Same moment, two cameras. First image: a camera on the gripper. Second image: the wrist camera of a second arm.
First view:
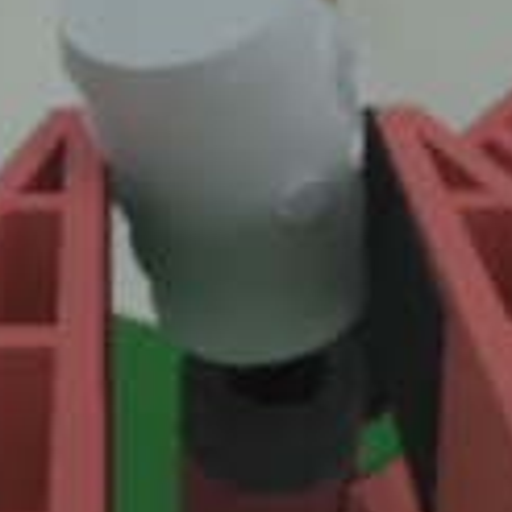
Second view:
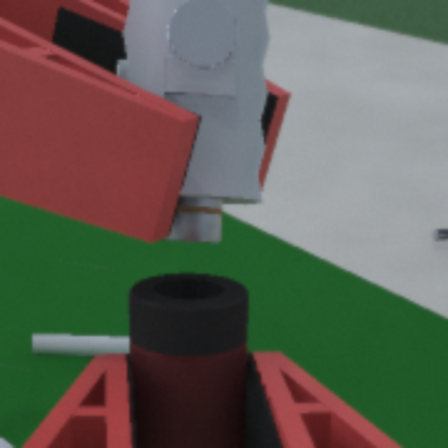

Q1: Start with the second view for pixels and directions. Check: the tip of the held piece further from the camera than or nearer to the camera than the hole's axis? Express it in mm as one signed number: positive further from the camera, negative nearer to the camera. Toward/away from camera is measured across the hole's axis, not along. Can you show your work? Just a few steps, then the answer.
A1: The second view: tip at (187, 241), hole at (189, 288)
The first view: tip at (277, 314), hole at (273, 368)
Let g be the gap along the axis, d the offset away from the second view's camera, and s the offset to the right in the second view
s ≈ -0.2 mm
In the second view it looks 6.0 mm out along the axis: 0.96 g + 0.29 d = 6.0
In the first view it looks 0.0 mm across the axis (right is positive): -0.8 d - 0.6 s = 0.0
Solving: g = 6.2 mm, d = 0.2 mm
Answer: +0.2
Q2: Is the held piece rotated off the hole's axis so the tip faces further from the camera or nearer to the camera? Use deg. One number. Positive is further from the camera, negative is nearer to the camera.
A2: -16
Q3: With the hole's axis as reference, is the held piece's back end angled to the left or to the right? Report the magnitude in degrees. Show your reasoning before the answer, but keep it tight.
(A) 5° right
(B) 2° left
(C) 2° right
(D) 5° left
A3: Tip at (187, 241)
20 mm back along its center line: (194, 81)
If it were straight, that would be at (189, 80)
The difference has a component of 4.9 px to the right
At about 8.16 px/mm, that's 4.9 / 8.16 = 0.6 mm
Its back end leans asin(0.6 / 20) = 2° that way, so its tip points to the left
Answer: C
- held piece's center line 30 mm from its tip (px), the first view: (193, 41)
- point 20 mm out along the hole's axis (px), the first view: (286, 177)
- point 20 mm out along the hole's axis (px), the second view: (191, 132)
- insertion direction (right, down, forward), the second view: [-0.02, 0.95, 0.32]
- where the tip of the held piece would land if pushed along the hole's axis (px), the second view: (187, 288)
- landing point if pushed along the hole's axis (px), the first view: (273, 371)
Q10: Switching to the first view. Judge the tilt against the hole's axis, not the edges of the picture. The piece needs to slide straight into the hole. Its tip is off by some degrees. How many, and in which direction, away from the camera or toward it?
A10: 8 degrees, away from the camera.
